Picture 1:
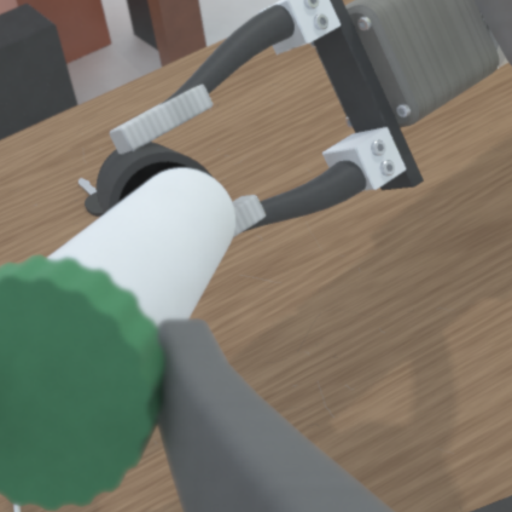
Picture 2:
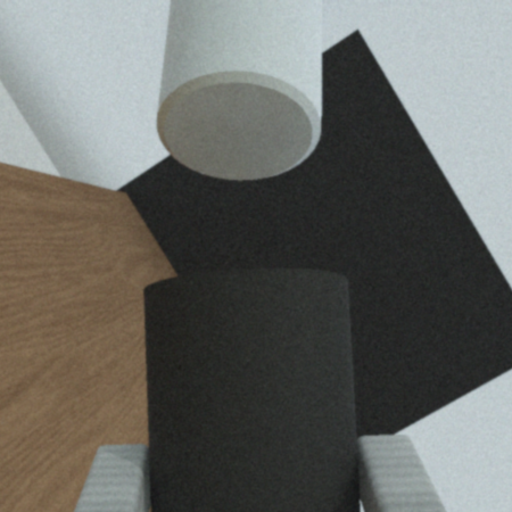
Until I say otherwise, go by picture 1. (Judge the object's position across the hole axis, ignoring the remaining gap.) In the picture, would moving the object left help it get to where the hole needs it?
Yes
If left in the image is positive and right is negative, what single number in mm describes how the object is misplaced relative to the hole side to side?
-1.4 mm
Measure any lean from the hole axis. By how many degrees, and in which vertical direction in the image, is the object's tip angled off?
4.0° up
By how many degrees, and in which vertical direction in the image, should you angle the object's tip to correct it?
4.0° down
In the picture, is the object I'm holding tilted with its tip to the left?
No
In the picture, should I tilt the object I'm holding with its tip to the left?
Yes
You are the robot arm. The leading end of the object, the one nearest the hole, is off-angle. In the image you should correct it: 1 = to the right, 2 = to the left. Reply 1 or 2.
2
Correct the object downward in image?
Yes
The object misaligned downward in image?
No
